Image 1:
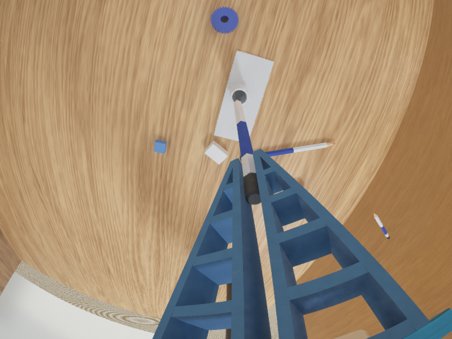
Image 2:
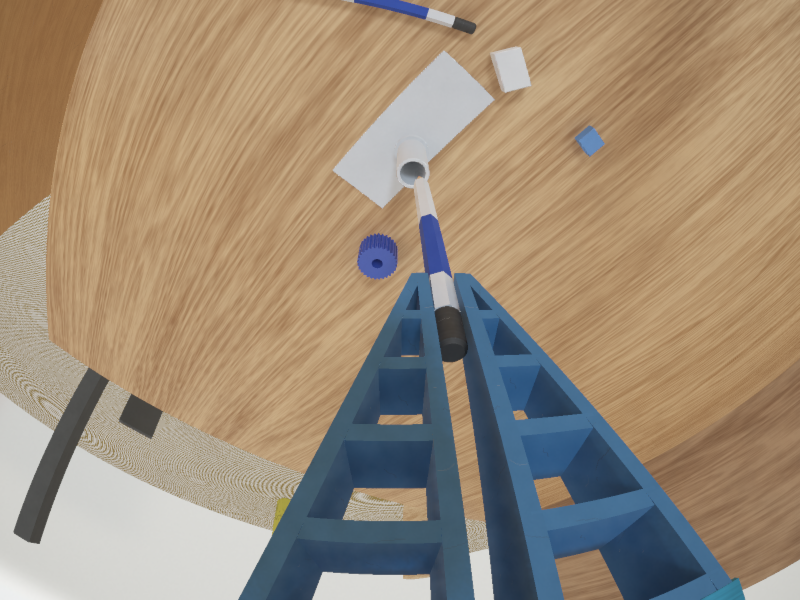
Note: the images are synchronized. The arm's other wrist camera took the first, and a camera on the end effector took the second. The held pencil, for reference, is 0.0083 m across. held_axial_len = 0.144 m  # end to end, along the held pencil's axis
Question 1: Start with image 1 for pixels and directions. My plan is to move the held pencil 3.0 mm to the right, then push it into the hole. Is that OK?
No. Tilt the held pencil's rear end 5.2° toward the top of the picture, pivoting on its leading end. Then make that move, and push it straight in.
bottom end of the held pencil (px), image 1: [236, 99]
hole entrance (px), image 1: [239, 97]
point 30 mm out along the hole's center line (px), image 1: [240, 103]
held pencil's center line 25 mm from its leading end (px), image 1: [238, 107]
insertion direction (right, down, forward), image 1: [0.02, -0.49, 0.87]
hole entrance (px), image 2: [412, 173]
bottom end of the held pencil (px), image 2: [419, 176]
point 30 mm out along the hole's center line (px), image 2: [414, 194]
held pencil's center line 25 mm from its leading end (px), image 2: [421, 190]
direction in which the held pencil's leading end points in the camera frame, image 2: [-0.01, -0.57, 0.82]
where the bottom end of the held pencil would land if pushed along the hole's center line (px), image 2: [418, 173]
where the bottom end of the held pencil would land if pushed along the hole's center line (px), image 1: [236, 98]
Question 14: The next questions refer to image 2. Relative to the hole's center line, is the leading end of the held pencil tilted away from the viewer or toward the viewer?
away
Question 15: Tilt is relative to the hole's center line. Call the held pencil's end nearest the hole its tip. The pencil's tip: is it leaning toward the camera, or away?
away
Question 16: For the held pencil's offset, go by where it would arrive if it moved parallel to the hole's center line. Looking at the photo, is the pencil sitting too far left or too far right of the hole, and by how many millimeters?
Too far right, 3.5 mm
